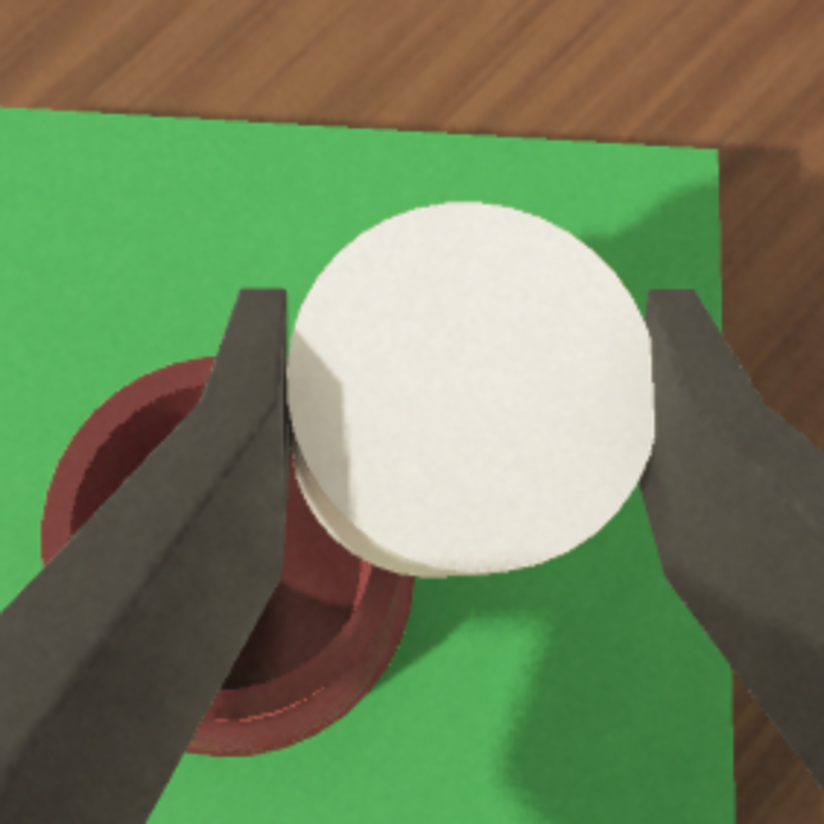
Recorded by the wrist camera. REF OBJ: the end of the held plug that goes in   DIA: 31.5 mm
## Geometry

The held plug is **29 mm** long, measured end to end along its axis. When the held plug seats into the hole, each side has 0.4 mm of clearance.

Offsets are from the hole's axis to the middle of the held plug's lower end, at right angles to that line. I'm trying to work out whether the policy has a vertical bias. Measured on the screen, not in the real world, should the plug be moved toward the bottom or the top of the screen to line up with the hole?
Bottom
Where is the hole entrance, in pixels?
(223, 532)
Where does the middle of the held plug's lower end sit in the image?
(426, 439)
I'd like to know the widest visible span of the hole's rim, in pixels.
309
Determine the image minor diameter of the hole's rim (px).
302
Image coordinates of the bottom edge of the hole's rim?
(219, 689)
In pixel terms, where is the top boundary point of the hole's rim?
(226, 383)
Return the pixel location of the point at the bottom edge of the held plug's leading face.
(428, 576)
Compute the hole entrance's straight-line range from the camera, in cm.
16.2 cm
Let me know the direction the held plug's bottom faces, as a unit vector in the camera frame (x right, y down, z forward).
[-0.10, 0.28, 0.96]
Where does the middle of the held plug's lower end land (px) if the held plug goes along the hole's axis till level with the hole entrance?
(425, 442)
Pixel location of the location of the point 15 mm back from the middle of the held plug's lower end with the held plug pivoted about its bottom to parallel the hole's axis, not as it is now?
(441, 411)
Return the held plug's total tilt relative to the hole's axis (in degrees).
3
